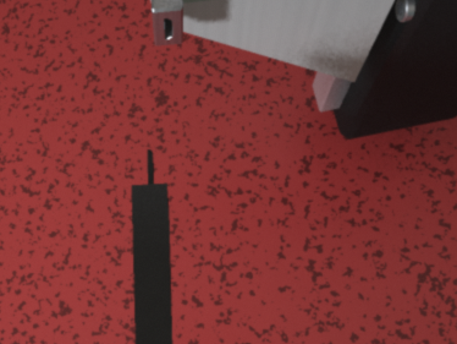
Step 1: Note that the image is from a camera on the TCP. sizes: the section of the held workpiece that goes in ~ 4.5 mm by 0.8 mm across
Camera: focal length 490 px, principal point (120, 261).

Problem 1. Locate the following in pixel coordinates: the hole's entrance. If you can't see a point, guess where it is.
(168, 29)
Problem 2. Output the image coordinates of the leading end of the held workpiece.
(150, 155)
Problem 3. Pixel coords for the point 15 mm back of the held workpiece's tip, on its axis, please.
(152, 243)
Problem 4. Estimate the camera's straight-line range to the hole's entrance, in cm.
9.1 cm
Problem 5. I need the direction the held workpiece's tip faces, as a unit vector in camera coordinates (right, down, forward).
[-0.01, -0.97, 0.25]
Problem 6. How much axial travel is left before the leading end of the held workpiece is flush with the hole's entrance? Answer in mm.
21.6 mm
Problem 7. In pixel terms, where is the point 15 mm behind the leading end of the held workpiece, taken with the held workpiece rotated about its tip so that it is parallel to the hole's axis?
(152, 243)
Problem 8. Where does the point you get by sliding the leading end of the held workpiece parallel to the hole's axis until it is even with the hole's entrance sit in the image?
(147, 40)
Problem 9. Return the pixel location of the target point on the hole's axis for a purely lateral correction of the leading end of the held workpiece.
(172, 146)
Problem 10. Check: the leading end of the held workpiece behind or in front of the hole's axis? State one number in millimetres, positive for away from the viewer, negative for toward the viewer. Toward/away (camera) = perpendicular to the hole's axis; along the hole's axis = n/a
+2.5
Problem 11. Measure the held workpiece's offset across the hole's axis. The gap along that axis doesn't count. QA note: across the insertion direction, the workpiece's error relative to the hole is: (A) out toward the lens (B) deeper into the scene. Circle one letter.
B
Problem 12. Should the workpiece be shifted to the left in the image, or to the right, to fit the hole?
It should be shifted to the right.
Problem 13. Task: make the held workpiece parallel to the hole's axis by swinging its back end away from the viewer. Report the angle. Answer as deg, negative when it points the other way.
+0.1
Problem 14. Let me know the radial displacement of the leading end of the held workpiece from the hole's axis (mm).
4.4
